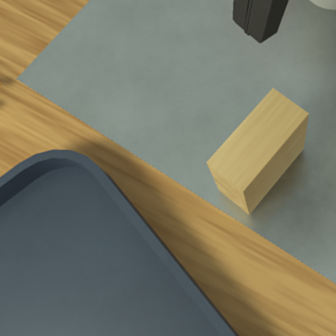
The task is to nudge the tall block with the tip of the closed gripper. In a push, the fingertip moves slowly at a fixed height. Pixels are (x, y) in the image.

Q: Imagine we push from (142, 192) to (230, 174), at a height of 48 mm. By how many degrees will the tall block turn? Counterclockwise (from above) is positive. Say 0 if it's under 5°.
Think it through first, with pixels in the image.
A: In the image, it goes mostly right.
The center of mass is at (260, 154). Projected to the push's height, it's at (259, 145).
The push's line passes below the center of mass.
Pushing right, below the center of mass, turns it counterclockwise.
Answer: 8
